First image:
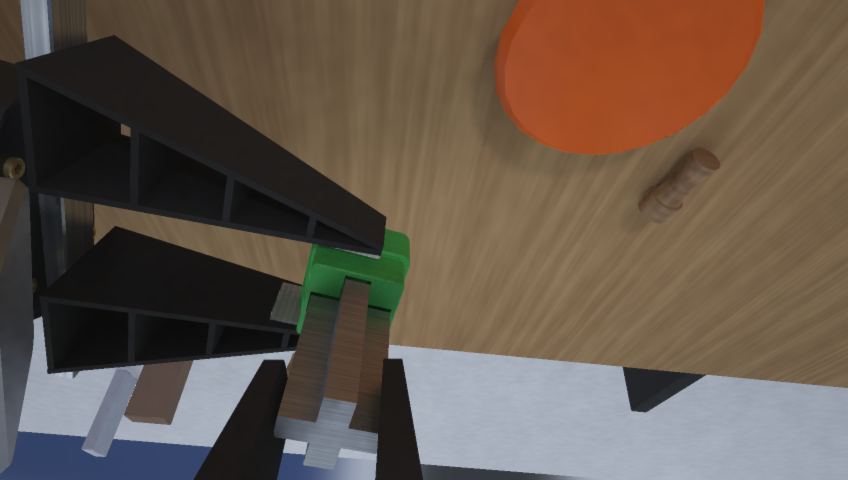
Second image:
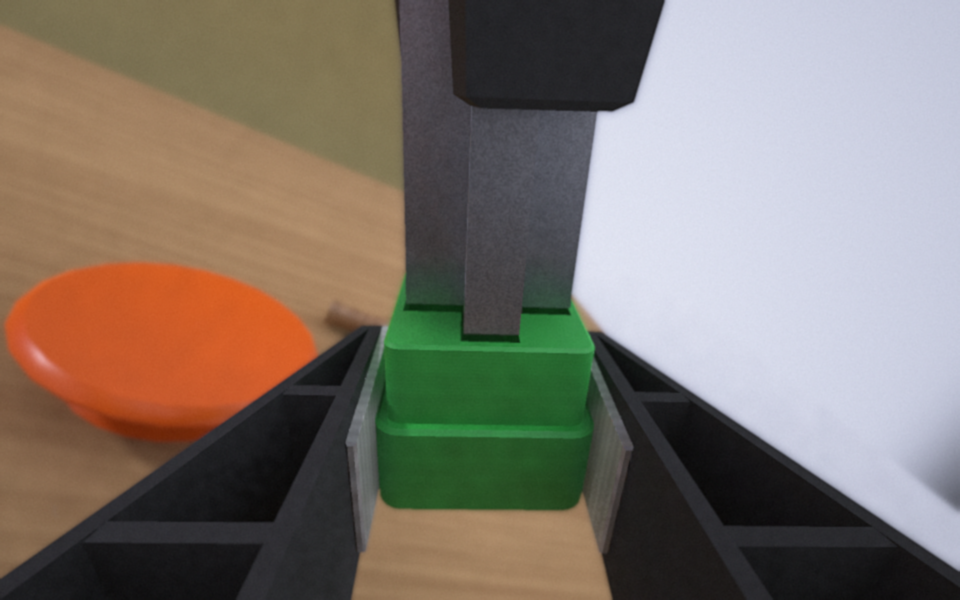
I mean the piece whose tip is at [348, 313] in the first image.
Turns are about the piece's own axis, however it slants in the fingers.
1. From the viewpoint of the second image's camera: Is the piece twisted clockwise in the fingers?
yes
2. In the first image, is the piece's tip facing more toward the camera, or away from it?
away
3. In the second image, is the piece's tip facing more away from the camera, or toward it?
away
